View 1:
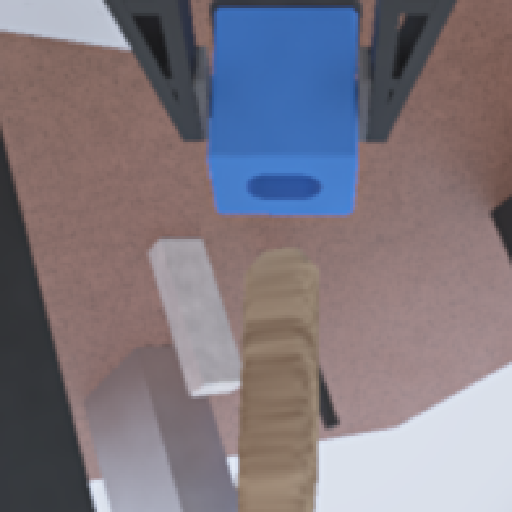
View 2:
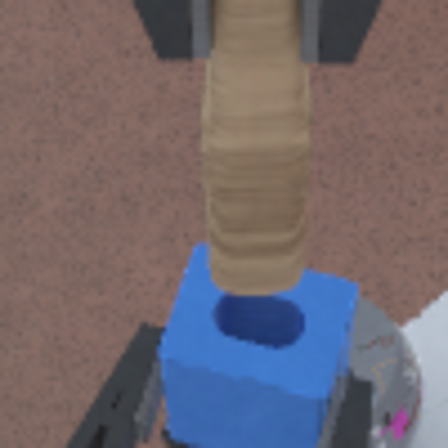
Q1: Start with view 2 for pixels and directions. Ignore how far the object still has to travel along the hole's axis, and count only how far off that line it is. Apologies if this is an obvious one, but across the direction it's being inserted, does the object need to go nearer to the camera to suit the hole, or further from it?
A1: further

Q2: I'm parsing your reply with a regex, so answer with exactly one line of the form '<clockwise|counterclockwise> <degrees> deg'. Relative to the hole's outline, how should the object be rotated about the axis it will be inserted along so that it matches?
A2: clockwise 19 deg
